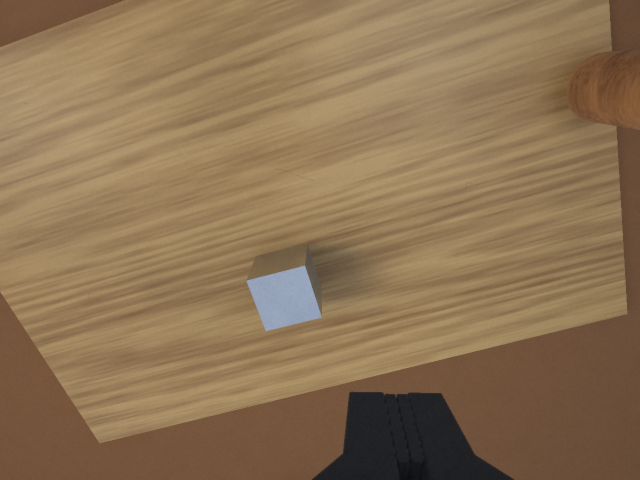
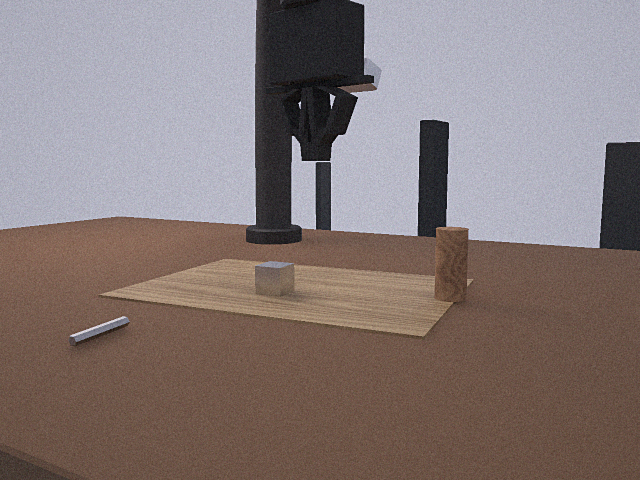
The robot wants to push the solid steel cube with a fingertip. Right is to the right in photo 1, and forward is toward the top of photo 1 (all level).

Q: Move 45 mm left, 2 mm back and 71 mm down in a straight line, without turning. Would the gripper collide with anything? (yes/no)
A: no
